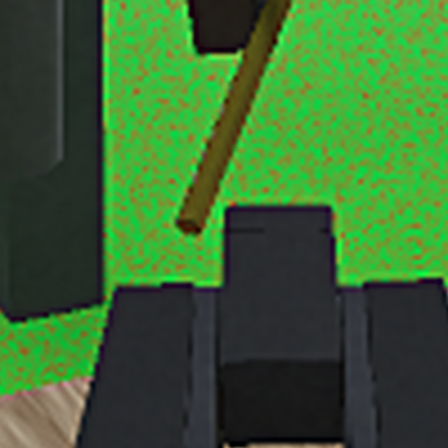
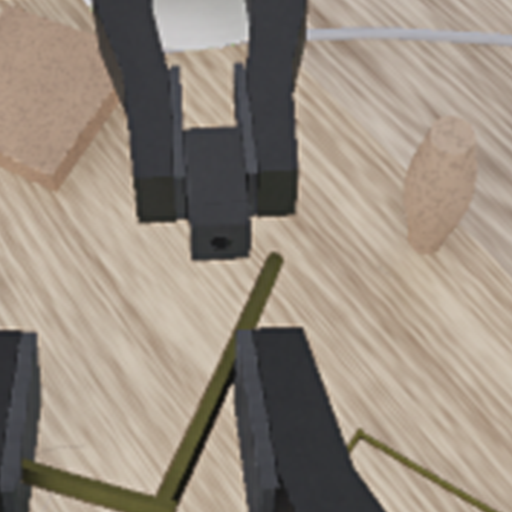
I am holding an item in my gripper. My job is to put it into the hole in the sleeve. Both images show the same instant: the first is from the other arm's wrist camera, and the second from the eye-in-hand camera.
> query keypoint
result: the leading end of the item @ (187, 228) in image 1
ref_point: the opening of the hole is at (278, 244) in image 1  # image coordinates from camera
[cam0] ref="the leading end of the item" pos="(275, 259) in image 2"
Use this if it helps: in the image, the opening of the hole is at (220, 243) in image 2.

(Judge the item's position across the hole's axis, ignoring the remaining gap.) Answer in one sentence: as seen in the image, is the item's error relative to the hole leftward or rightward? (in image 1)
Its error is leftward.
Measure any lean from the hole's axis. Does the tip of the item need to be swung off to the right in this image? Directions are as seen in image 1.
Yes.
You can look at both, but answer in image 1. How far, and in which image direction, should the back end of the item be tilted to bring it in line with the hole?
16° to the left
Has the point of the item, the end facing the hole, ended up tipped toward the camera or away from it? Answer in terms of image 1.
Away from it
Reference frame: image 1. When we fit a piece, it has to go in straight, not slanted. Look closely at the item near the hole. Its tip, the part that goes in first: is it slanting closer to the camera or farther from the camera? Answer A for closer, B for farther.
B
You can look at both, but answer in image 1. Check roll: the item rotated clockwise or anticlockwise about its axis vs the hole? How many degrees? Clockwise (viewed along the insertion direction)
Hard to tell from this view: probably between 26° clockwise and 14° anticlockwise. A closer look or another angle would help.
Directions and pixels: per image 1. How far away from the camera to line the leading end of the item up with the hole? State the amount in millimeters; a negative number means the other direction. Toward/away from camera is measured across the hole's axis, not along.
-1
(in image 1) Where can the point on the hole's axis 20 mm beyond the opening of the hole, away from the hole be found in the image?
(277, 139)
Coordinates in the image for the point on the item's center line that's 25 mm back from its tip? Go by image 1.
(261, 44)
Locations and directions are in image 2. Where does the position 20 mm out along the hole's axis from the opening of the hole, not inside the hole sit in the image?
(227, 340)
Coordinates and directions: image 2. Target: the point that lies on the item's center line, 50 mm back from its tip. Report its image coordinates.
(193, 442)
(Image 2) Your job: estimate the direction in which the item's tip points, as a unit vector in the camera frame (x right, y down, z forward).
[0.31, -0.35, 0.88]
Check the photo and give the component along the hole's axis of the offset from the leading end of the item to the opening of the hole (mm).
4 mm
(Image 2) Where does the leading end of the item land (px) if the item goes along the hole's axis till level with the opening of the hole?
(273, 242)
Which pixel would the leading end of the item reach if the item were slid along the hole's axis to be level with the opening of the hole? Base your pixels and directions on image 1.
(186, 249)
